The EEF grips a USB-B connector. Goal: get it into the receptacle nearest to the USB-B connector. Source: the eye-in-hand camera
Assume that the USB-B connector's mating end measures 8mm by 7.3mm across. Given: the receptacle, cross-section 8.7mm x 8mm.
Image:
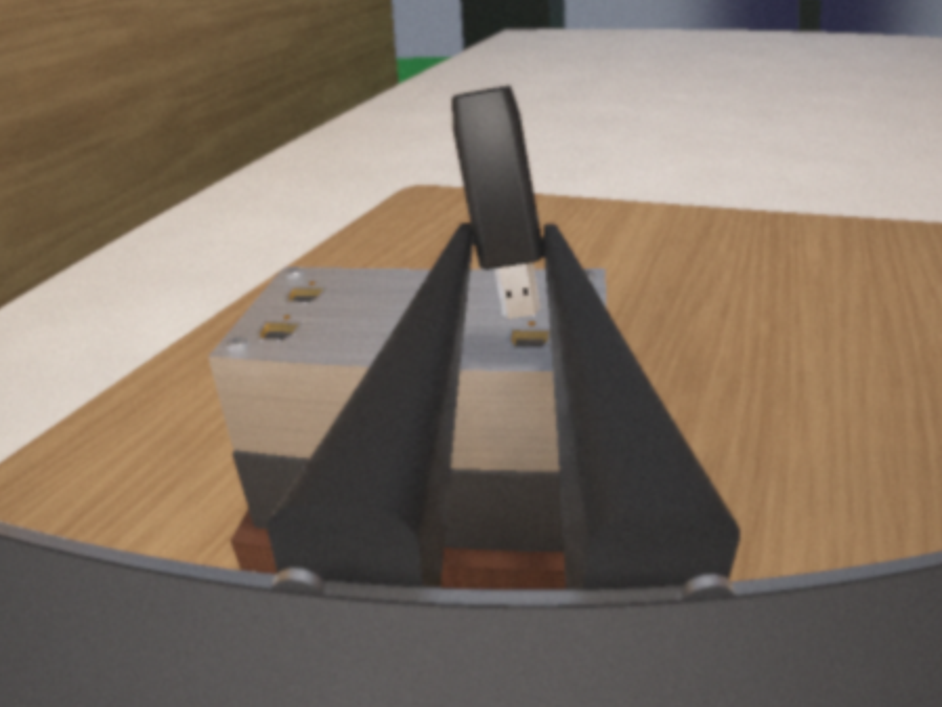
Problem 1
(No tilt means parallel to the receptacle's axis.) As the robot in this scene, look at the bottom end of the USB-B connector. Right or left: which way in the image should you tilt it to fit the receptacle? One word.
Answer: left
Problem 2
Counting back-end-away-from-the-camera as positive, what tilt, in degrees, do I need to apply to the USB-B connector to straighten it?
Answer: -6 degrees
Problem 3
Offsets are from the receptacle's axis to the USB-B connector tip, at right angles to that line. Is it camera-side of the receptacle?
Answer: Yes.
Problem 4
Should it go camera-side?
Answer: No.
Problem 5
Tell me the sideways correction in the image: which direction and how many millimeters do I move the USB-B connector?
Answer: Right, 1.5 mm
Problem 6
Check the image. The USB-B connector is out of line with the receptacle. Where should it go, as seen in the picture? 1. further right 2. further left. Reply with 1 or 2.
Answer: 1
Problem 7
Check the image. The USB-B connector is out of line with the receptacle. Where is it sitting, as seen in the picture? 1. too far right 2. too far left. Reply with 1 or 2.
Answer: 2
